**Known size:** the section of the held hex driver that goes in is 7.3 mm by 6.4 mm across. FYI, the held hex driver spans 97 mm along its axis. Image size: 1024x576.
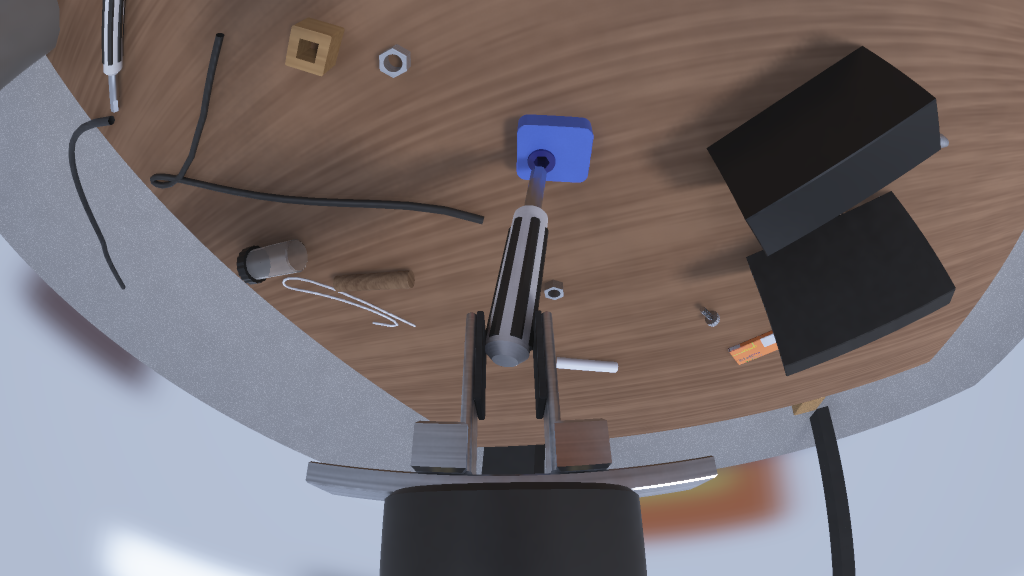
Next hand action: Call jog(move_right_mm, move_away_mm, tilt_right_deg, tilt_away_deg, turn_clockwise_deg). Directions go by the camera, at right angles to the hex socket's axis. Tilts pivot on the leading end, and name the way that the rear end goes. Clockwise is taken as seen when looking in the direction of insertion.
jog(1.1, -0.3, 5, 0, 0)
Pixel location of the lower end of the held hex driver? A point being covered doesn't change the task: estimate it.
(539, 171)
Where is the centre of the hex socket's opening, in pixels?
(541, 162)
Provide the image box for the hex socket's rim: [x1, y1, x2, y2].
[533, 156, 549, 168]
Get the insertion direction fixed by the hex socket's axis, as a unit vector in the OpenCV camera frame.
[0.06, -0.78, 0.62]
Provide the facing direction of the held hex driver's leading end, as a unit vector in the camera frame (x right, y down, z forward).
[0.15, -0.78, 0.61]
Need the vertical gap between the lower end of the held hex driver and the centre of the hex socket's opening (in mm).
7.4 mm
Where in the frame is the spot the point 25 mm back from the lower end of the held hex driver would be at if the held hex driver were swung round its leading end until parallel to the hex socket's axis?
(538, 205)
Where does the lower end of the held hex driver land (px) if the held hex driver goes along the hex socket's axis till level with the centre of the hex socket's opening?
(539, 163)
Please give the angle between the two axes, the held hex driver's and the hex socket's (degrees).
5 degrees
